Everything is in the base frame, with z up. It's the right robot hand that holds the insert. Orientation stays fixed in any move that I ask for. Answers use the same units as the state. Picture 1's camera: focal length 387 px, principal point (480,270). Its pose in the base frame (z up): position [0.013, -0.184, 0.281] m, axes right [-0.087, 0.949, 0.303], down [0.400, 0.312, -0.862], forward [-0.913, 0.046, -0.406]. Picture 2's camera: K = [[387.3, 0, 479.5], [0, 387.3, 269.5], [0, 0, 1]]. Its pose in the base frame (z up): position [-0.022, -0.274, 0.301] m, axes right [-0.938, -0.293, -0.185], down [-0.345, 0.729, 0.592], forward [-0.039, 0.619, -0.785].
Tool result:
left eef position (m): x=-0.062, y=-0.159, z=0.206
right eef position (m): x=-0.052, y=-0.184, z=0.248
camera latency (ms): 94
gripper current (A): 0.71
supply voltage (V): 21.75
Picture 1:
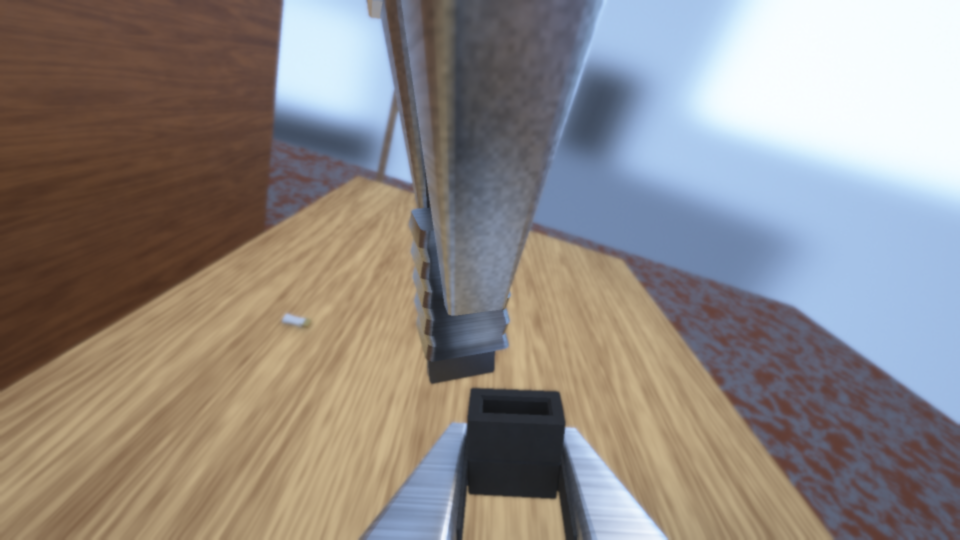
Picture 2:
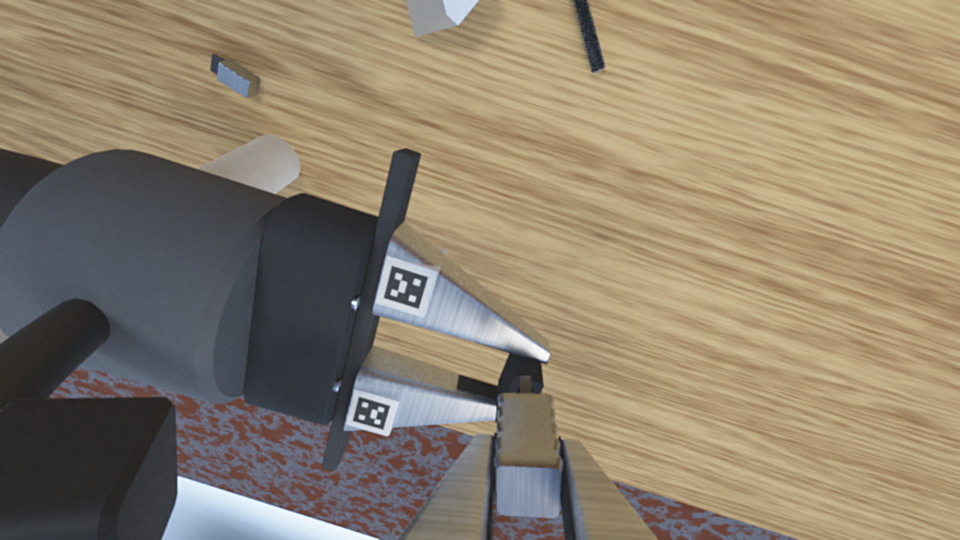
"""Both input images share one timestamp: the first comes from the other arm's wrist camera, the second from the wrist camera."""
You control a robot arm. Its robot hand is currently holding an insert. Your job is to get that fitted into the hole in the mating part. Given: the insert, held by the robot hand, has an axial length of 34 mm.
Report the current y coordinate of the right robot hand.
-0.184 m
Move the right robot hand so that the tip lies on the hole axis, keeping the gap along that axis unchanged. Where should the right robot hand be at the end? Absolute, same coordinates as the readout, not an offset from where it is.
x=-0.055, y=-0.173, z=0.252
